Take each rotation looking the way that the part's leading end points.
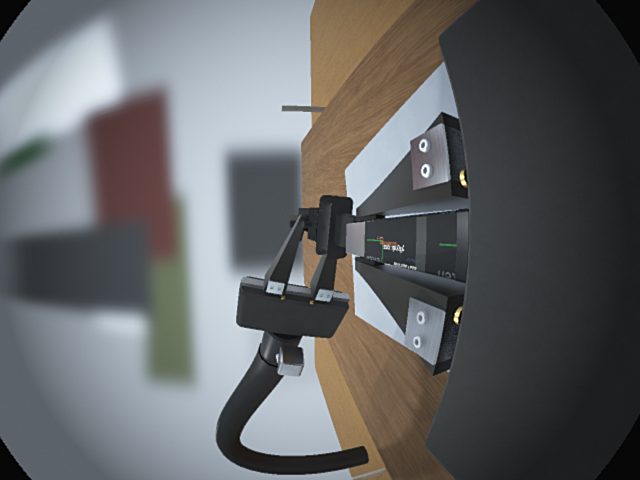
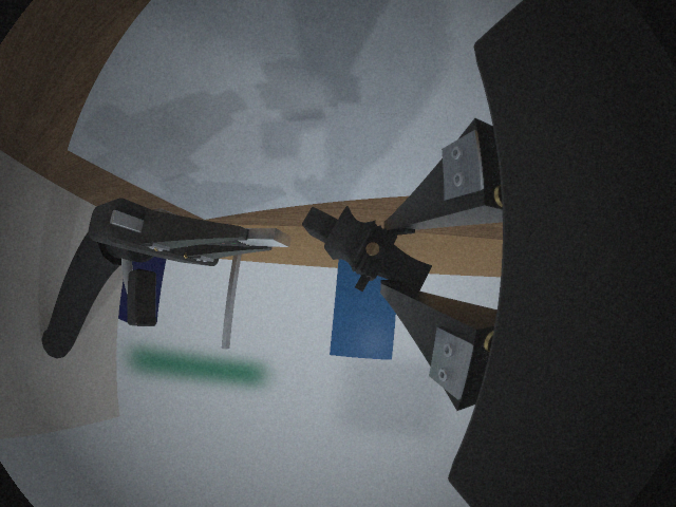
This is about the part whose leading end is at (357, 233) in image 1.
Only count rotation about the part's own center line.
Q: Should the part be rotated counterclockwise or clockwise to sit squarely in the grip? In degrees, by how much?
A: counterclockwise, 11°
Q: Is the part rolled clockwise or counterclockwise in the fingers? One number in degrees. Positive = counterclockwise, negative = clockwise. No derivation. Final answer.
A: -11
